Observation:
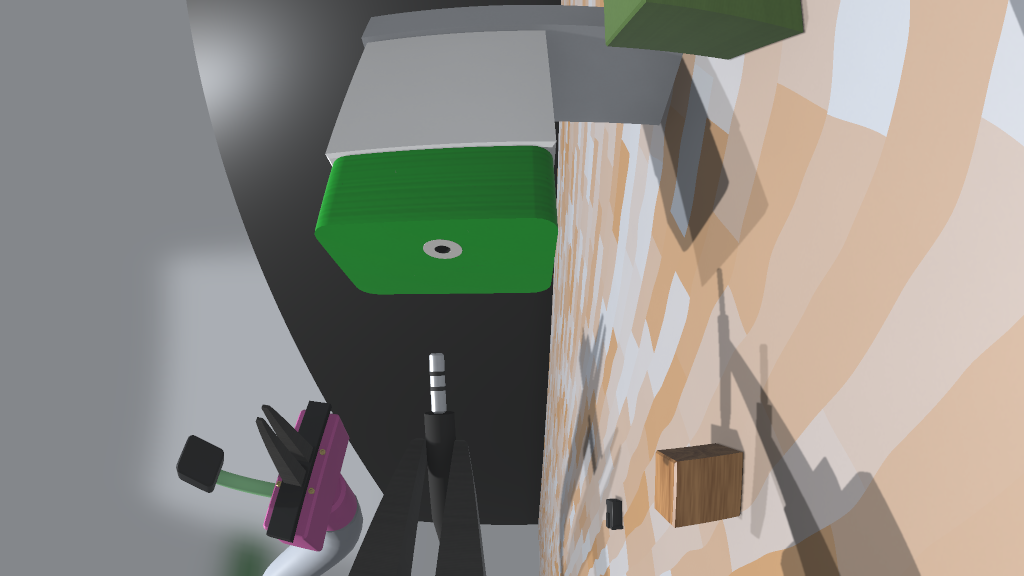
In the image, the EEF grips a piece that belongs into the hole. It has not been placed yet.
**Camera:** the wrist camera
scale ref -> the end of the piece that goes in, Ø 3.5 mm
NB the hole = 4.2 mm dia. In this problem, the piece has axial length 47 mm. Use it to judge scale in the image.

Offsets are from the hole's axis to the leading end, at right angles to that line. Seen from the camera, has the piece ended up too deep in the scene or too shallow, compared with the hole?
Too deep

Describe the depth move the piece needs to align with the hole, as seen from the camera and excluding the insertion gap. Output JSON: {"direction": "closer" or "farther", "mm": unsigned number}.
{"direction": "closer", "mm": 1.1}

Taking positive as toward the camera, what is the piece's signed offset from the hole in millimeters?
-1.1 mm

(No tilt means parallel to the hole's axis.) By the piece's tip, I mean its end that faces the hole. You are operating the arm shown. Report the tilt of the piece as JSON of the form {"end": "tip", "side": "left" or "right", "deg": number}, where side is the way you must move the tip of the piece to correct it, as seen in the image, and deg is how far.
{"end": "tip", "side": "right", "deg": 5}

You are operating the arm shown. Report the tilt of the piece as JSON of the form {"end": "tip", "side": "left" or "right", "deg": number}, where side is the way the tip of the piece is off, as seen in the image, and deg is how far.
{"end": "tip", "side": "left", "deg": 5}

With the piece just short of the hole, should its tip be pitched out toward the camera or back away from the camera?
Back away from the camera
